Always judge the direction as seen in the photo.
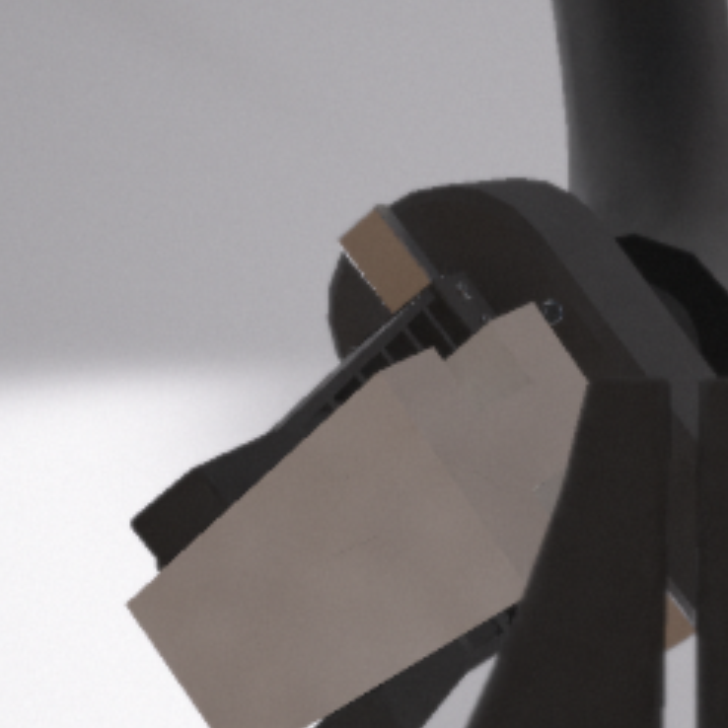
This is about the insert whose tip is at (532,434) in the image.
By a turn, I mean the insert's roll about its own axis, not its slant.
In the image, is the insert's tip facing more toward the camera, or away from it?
toward
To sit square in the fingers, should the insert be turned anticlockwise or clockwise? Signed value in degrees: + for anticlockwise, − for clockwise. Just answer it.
4
